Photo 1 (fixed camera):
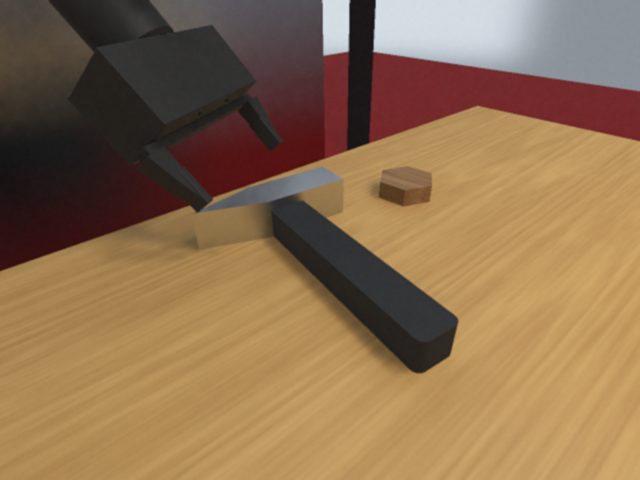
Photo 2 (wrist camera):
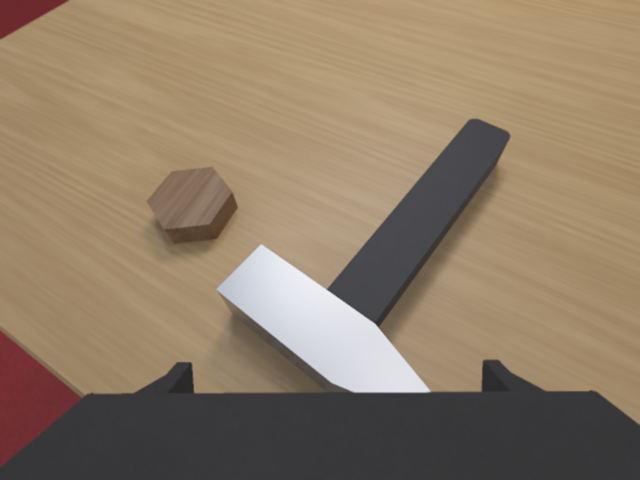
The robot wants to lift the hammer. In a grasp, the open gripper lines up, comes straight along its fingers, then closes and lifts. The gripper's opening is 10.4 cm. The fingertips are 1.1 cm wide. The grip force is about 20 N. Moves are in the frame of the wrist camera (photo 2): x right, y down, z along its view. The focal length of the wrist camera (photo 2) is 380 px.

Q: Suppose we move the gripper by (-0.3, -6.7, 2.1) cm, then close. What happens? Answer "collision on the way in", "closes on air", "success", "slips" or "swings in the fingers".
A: closes on air

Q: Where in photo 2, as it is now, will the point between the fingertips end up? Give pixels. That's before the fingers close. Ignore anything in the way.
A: (326, 200)

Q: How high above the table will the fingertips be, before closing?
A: 6.0 cm
